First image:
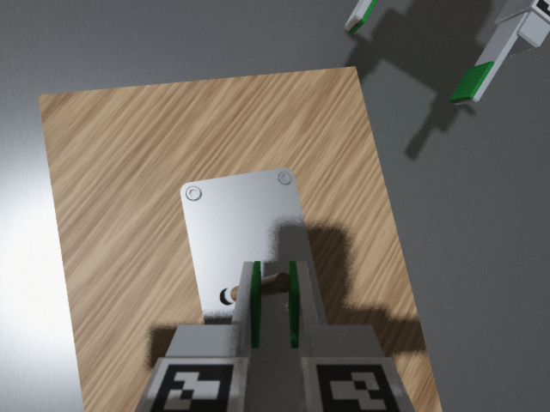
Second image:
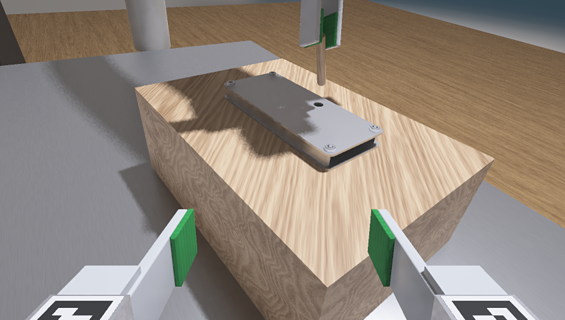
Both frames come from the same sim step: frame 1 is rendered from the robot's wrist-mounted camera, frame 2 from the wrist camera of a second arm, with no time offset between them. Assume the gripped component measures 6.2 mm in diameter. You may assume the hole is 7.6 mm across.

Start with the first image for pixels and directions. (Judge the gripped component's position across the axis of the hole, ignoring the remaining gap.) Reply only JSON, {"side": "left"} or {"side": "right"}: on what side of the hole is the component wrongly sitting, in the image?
{"side": "right"}
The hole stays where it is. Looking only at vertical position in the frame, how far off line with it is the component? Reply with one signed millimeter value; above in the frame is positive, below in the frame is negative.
+2.1 mm
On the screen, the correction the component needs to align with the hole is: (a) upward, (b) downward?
(b) downward
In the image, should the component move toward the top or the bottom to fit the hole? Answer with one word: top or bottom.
bottom
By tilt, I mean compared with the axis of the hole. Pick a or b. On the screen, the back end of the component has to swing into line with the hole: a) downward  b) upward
a
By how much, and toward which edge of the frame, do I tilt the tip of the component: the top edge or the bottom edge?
10° toward the top edge
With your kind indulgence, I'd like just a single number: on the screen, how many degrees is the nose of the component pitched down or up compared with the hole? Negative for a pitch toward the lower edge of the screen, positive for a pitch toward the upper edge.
-10°
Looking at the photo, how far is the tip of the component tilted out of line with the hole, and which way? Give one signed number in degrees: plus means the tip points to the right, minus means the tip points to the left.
-16°
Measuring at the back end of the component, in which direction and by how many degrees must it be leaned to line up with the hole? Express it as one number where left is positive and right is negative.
+16°
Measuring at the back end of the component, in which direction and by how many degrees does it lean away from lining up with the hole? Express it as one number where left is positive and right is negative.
-16°
